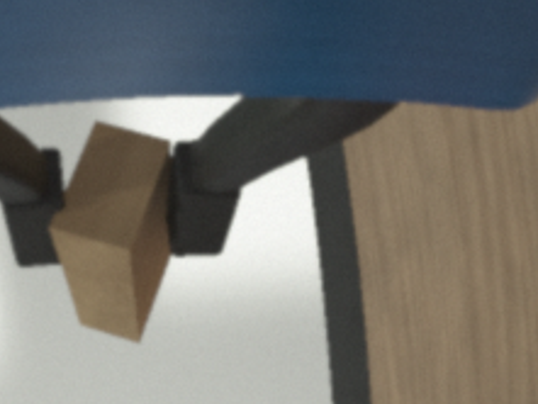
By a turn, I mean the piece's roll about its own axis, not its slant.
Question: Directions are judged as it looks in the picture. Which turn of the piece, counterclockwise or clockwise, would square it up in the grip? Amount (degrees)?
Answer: 24° counterclockwise
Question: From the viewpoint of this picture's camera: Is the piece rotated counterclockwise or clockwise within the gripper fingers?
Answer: Clockwise
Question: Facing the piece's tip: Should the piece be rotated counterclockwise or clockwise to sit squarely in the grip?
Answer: Clockwise
